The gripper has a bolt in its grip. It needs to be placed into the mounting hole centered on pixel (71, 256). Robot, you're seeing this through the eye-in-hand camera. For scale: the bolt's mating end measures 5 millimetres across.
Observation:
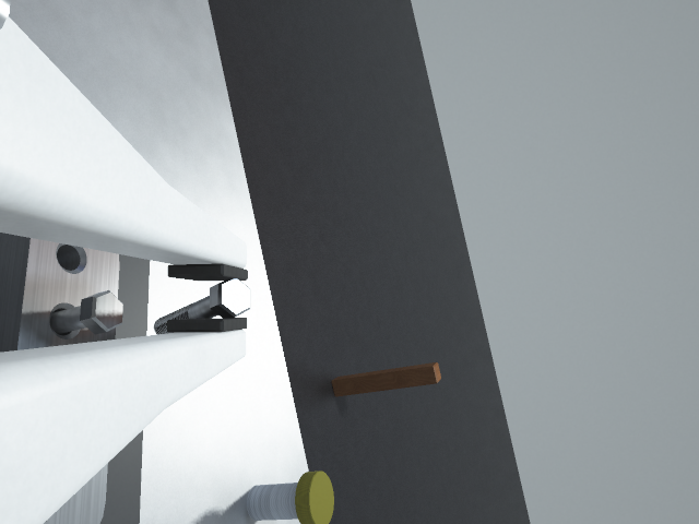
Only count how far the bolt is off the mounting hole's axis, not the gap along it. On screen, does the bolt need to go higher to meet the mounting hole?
Yes

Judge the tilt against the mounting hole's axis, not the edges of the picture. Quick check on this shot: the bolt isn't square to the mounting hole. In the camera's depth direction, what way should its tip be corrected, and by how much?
Toward the camera, 20°

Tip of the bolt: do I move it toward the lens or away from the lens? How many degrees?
Toward the lens, 20°

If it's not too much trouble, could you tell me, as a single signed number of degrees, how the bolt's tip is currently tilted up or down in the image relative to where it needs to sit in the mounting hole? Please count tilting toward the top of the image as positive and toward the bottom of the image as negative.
-7°

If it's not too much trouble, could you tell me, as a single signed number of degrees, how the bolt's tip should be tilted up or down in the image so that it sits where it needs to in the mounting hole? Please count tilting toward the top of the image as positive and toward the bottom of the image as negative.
+7°

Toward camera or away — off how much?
15.7 mm away from the camera.
